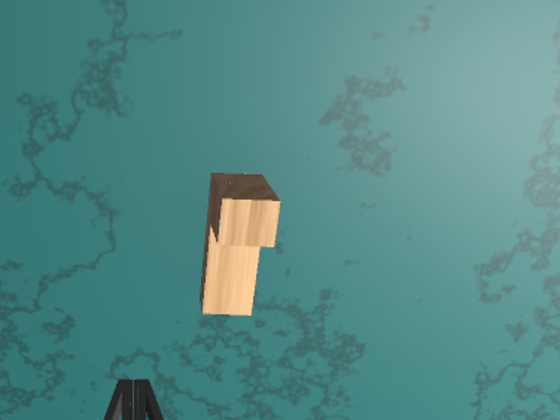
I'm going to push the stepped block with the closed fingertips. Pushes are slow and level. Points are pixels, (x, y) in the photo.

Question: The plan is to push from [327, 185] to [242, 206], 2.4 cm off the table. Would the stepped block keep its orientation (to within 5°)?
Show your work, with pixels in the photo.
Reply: In the photo, it goes mostly left.
The center of mass is at [235, 235]. Projected to the push's height, it's at [238, 243].
The push's line passes above the center of mass.
Pushing left, above the center of mass, turns it counterclockwise.
Answer: No
